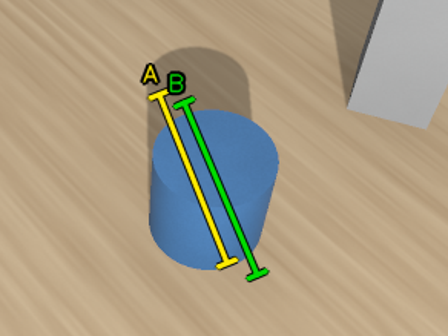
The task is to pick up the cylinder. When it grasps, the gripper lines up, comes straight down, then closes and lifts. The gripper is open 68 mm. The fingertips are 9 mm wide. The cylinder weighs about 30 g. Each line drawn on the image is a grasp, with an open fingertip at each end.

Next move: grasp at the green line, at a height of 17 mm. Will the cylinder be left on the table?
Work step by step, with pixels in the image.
Open fingertips: (184, 102) and (257, 274)
Way in: clear.
The fingers overlap it by 16 mm from their tips.
Width at the pads: 35 mm
Once gripped, the pads press on it head-on.
Weight: about 30 g
Center of mass: (210, 190), 3 mm horizontally from the middle of where it's gripped
The pads can hold that.
Answer: No
